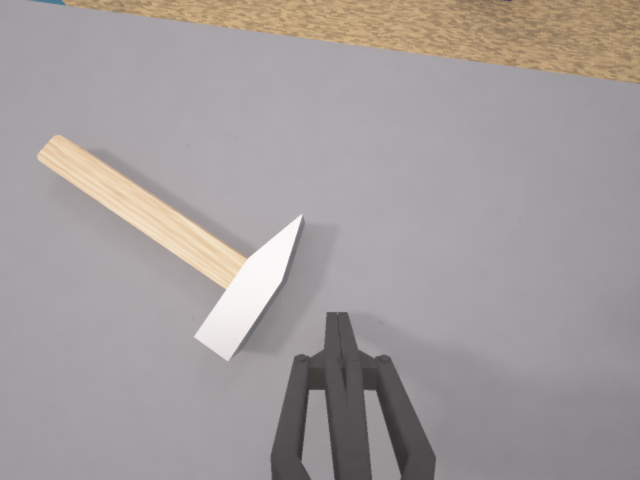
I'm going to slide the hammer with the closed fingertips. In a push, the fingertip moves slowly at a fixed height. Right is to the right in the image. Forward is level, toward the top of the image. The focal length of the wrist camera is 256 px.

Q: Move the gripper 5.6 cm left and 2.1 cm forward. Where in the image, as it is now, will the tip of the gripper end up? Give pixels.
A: (256, 288)

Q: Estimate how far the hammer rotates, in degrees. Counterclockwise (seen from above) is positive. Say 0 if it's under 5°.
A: 0

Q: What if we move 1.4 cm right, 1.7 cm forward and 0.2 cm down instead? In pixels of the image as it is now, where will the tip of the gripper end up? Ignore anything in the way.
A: (356, 294)

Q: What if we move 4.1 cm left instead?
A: (276, 320)
